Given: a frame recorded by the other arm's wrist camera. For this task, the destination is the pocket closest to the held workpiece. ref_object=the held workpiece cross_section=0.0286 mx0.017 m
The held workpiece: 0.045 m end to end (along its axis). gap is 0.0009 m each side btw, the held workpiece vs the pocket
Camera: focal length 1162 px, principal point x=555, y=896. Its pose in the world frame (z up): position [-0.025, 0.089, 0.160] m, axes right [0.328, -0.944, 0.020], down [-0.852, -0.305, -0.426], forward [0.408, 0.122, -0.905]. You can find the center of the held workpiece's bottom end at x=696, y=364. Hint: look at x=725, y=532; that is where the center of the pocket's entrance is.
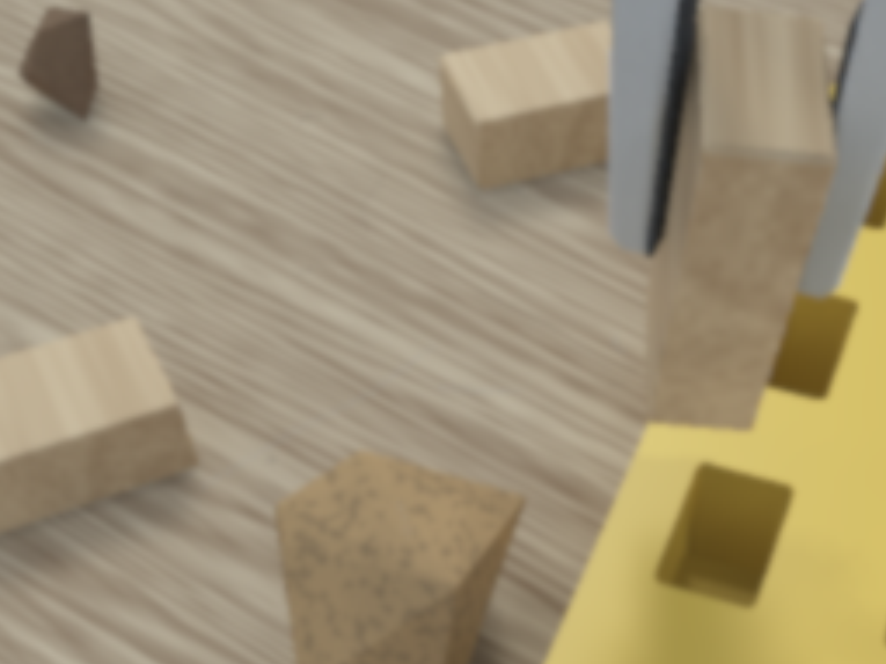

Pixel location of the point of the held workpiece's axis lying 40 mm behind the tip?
x=756, y=119
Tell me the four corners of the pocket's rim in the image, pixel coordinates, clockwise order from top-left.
x=699, y=460, x=796, y=486, x=754, y=610, x=651, y=580
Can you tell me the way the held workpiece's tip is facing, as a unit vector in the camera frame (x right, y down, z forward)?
[-0.09, 0.38, 0.92]
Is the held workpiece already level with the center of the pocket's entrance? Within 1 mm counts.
no
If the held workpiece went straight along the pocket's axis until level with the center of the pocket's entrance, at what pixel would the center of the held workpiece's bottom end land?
x=677, y=490
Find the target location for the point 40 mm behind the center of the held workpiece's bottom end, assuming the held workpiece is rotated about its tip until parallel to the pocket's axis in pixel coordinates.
x=736, y=109
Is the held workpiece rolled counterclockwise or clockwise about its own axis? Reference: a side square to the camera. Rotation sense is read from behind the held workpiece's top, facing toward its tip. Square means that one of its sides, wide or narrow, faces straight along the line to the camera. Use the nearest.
counterclockwise
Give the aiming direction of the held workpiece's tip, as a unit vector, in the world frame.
[0.02, 0.08, -1.00]
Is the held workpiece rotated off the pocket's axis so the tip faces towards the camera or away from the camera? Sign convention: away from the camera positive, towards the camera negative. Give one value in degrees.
2
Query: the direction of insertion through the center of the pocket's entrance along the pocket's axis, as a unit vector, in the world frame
[0.00, 0.00, -1.00]
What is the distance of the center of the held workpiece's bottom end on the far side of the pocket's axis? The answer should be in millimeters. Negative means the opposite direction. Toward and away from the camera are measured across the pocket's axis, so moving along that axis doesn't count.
8.3
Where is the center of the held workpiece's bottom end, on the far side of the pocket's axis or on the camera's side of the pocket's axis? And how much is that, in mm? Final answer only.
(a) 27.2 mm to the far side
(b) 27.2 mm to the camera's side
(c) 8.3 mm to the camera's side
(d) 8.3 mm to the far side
d
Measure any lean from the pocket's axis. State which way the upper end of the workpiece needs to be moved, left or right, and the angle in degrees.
Left, 4 degrees
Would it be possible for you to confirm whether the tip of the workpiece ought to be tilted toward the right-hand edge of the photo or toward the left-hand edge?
It ought to be tilted toward the right-hand edge.
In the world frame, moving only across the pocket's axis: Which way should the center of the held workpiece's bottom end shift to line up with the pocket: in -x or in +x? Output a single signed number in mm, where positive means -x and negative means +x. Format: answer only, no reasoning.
6.7
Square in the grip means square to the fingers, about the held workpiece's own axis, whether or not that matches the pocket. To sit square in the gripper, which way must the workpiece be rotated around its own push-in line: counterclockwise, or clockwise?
It must be rotated clockwise, by 18 degrees.
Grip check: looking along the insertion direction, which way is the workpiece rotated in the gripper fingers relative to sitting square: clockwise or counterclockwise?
Counterclockwise
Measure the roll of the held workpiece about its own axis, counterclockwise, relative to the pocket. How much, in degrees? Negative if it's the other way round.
18
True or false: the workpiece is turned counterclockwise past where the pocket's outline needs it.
True
